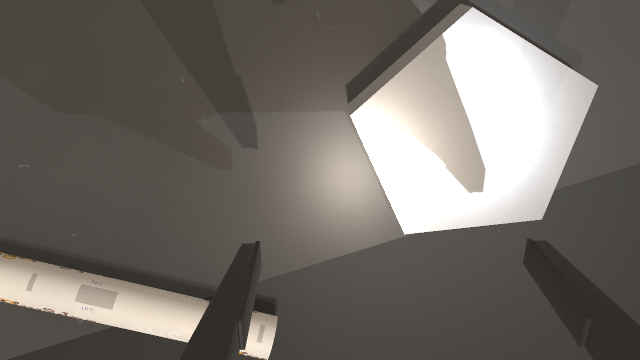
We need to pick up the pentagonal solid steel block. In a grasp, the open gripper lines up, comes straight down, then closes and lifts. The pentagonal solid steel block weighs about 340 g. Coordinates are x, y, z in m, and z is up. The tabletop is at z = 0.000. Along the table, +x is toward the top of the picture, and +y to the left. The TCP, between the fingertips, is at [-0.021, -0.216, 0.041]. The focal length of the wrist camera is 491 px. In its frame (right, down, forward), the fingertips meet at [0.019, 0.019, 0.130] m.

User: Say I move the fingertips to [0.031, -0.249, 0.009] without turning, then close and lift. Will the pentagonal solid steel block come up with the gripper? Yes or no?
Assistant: No

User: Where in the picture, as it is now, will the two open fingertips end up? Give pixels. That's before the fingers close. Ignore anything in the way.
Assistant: [381, 35] and [628, 33]

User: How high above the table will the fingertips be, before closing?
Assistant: 0.009 m

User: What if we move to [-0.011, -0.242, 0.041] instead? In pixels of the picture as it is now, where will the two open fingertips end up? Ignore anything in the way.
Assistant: [361, 220] and [634, 218]
